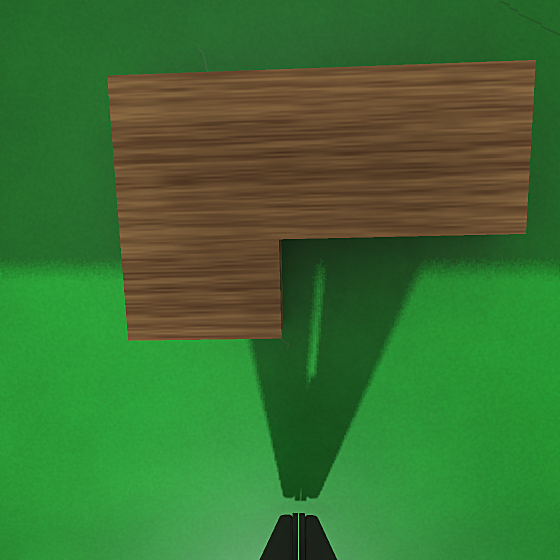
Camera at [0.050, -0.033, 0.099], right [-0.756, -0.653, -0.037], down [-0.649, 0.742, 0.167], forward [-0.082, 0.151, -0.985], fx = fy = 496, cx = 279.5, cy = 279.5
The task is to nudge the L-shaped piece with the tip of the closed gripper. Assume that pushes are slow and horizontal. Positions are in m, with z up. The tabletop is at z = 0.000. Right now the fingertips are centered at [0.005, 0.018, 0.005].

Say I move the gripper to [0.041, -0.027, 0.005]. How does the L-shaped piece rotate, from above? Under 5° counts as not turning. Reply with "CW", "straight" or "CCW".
straight
